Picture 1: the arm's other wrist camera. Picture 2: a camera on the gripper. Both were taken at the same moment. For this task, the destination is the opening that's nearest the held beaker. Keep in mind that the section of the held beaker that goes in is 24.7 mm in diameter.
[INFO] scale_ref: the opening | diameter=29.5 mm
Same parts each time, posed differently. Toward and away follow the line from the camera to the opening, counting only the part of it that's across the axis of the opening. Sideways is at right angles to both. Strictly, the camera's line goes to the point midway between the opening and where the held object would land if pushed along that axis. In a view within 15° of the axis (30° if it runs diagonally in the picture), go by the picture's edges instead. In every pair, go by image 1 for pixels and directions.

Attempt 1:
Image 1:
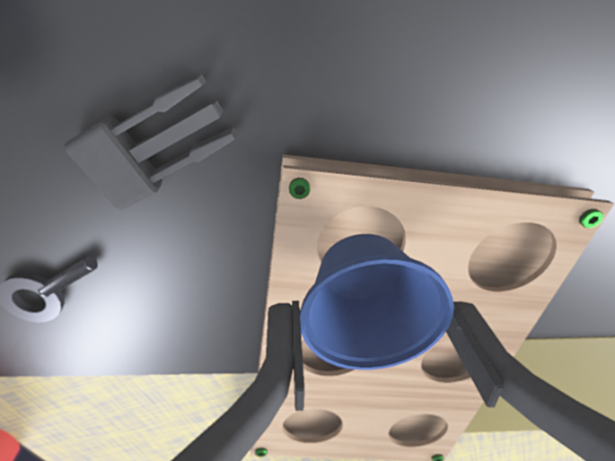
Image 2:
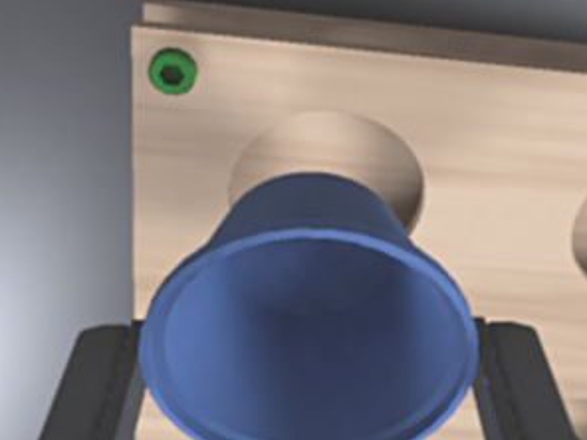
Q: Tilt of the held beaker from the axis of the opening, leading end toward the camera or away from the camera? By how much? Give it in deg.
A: 0°

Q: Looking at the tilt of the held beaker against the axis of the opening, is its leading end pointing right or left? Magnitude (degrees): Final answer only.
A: 1° right

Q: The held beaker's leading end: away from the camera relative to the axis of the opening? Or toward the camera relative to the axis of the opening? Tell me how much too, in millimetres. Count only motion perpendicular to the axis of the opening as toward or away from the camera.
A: 1.4 mm toward
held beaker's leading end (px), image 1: [360, 268]
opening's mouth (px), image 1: [361, 245]
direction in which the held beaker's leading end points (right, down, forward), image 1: [-0.02, -0.54, 0.84]

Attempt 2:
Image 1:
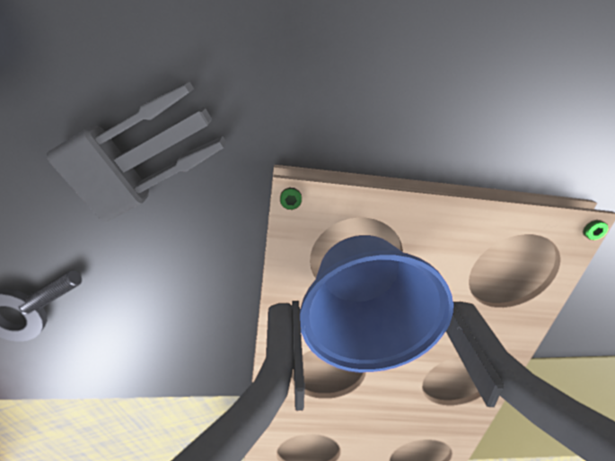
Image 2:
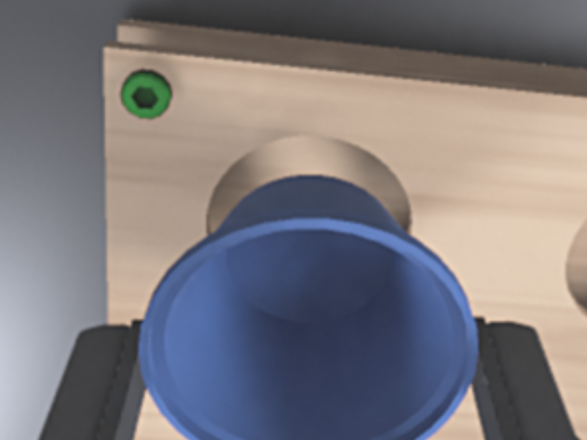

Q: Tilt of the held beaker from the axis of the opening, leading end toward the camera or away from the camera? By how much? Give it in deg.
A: 0°

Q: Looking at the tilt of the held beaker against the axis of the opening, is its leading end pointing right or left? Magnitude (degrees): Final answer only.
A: 0°

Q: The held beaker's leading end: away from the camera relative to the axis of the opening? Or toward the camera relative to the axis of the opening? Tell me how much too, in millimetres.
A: 0.0 mm
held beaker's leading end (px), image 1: [360, 270]
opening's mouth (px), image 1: [356, 259]
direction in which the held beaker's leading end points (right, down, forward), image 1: [-0.03, -0.49, 0.87]

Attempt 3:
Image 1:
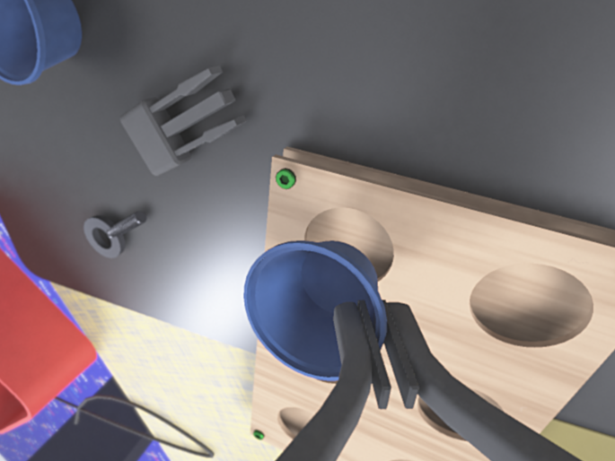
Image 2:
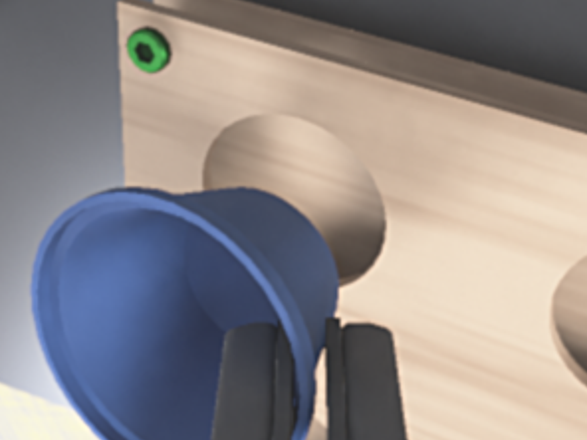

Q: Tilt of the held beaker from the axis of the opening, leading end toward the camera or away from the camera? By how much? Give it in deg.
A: 8° away

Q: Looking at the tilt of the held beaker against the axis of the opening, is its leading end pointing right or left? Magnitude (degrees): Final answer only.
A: 6° right

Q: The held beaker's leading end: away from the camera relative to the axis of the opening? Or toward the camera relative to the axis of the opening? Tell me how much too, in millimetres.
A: 3.3 mm away
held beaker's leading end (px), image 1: [336, 279]
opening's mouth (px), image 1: [346, 249]
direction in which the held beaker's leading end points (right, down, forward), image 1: [0.43, -0.31, 0.84]

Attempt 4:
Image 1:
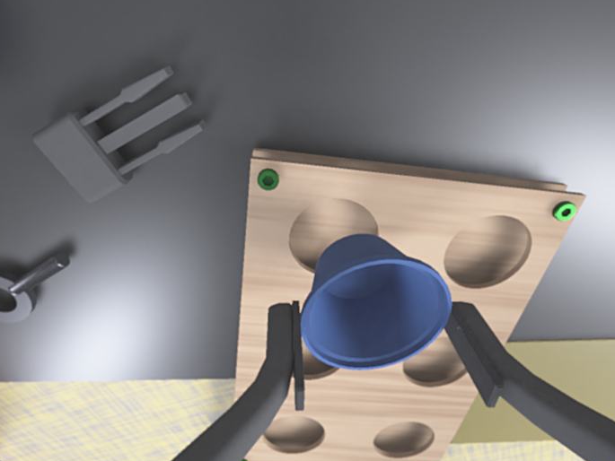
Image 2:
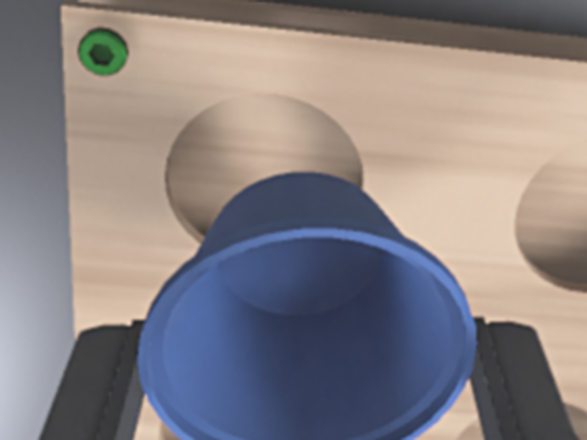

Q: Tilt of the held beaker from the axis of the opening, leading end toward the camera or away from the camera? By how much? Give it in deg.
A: 4° toward

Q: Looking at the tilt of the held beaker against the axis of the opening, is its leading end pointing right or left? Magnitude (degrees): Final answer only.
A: 2° left

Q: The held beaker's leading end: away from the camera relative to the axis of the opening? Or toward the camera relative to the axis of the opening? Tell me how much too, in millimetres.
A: 3.9 mm away
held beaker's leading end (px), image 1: [356, 268]
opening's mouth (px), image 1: [333, 239]
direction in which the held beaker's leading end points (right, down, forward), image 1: [-0.09, -0.54, 0.84]

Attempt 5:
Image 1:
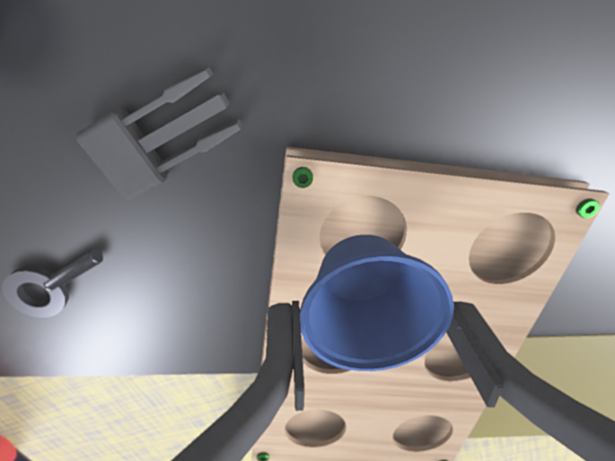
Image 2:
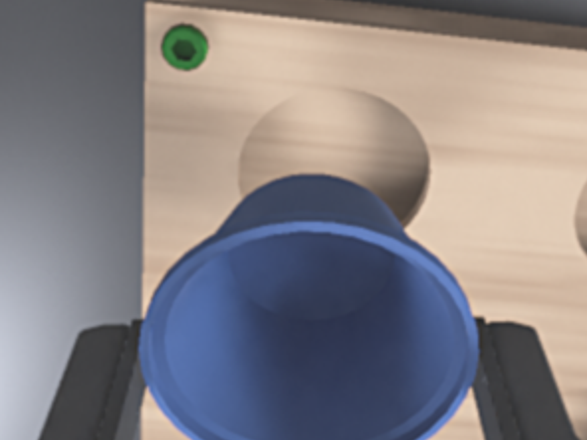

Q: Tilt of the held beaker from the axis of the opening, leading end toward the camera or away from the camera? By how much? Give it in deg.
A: 1° toward

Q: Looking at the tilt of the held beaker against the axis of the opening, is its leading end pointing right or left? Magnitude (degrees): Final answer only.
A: 1° right

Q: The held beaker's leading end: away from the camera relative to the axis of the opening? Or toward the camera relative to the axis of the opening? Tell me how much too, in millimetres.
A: 0.9 mm away
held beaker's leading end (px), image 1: [361, 269]
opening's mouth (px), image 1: [363, 236]
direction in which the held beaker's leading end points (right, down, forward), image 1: [-0.02, -0.50, 0.86]

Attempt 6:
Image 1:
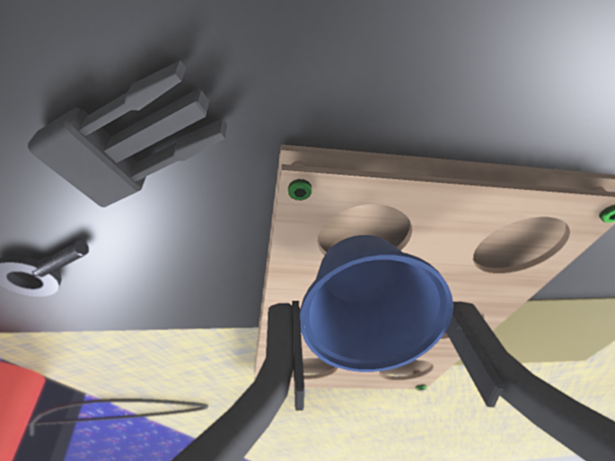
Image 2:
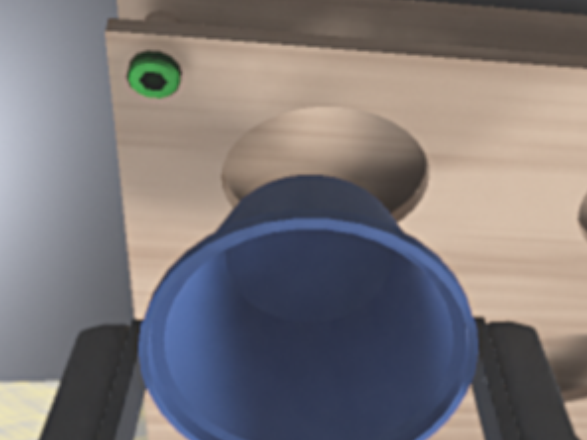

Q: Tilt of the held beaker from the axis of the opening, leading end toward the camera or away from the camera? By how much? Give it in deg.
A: 19° away

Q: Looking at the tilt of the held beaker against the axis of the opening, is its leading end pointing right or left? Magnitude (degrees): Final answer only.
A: 5° left

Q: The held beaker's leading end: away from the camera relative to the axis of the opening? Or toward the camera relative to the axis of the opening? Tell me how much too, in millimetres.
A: 2.3 mm away
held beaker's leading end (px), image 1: [360, 270]
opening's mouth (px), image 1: [364, 238]
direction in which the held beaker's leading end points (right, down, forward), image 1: [-0.03, -0.49, 0.87]
